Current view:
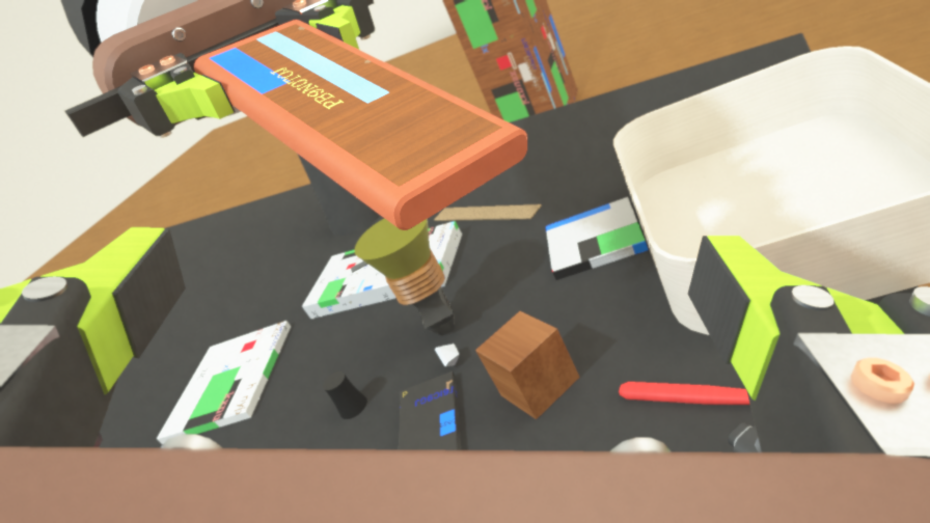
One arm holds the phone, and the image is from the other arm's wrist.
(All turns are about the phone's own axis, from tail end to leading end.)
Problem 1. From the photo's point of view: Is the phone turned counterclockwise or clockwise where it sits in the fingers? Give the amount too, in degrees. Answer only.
clockwise, 2°

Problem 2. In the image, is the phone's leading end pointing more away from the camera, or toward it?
toward

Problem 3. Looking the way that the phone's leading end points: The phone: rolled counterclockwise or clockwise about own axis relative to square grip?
counterclockwise

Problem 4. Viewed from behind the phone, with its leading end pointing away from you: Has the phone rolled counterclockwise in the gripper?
yes

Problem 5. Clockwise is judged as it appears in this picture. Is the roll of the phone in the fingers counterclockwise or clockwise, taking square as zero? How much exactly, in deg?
clockwise, 2°
